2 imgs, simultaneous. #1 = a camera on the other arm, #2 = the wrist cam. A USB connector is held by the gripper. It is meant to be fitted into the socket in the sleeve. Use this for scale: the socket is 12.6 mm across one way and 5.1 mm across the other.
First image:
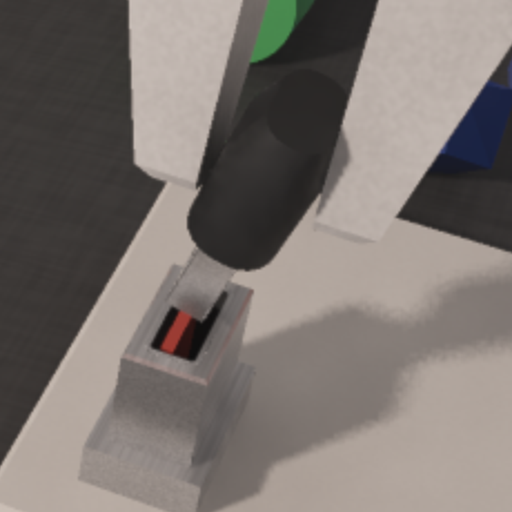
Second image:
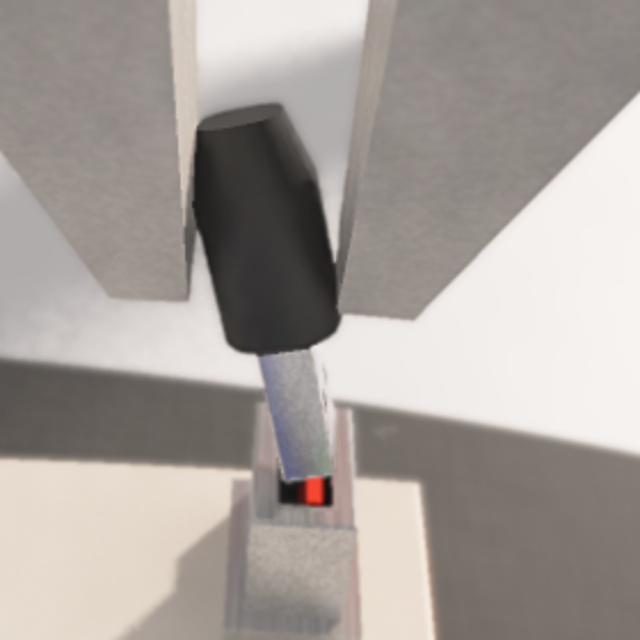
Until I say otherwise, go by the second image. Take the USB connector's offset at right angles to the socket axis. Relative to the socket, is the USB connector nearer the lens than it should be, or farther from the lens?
Nearer

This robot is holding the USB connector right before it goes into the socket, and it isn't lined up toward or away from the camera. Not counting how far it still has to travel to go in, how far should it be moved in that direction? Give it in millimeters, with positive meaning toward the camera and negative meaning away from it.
-3 mm

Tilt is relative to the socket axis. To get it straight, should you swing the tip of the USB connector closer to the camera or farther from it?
farther

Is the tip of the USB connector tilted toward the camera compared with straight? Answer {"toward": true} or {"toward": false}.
{"toward": true}

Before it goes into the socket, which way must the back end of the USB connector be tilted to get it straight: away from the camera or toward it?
The back end must be tilted 13° toward the camera.

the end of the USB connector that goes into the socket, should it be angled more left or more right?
left

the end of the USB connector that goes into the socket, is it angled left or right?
right

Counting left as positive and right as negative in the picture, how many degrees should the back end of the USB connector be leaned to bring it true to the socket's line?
-16°
